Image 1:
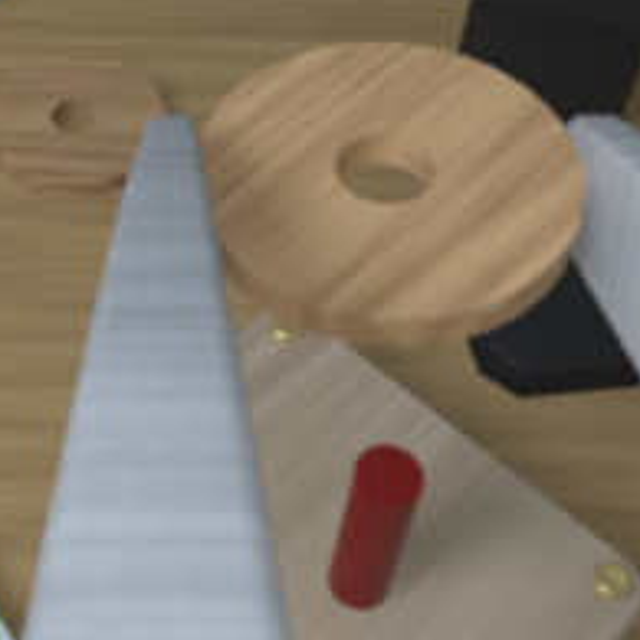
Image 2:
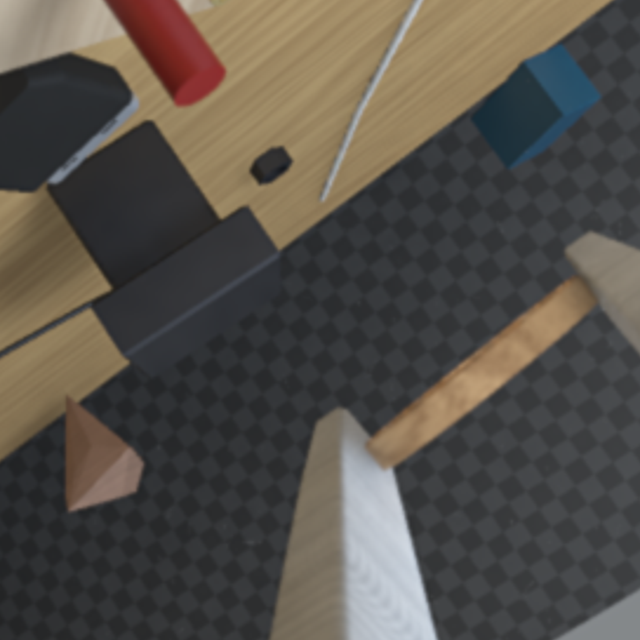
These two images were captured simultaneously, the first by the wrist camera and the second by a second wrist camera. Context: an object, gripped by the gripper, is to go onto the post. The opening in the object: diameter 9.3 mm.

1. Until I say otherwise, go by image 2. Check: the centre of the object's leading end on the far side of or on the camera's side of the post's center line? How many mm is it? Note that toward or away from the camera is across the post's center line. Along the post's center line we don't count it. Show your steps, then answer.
Image 2: leading end at (468, 361), post at (200, 86)
Image 1: leading end at (382, 198), post at (389, 475)
Let g be the gap along the axis, d the offset away from image 2's camera, and s the offset to the right in image 2
s ≈ 8.4 mm
In image 2 it looks 48.8 mm out along the axis: 0.93 g + 0.37 d - 0.01 s = 48.8
In image 1 it looks 24.9 mm out along the axis: 0.52 g + 0.83 d - 0.21 s = 24.9
Solving: g = 53.0 mm, d = -1.1 mm
Answer: camera's side, 1.1 mm
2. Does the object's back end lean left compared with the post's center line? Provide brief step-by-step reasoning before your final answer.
Leading end at (468, 361)
10 mm back along its center line: (516, 419)
If it were straight, that would be at (512, 423)
The difference has a component of 6.0 px right
At about 7.66 px/mm, that's 6.0 / 7.66 = 0.8 mm
Its back end leans asin(0.8 / 10) = 5° that way, so its leading end points left
Answer: no
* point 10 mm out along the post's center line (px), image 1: (401, 433)
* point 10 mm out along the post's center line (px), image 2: (239, 142)
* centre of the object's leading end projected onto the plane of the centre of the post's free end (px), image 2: (246, 48)
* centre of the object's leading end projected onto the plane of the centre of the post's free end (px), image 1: (321, 474)
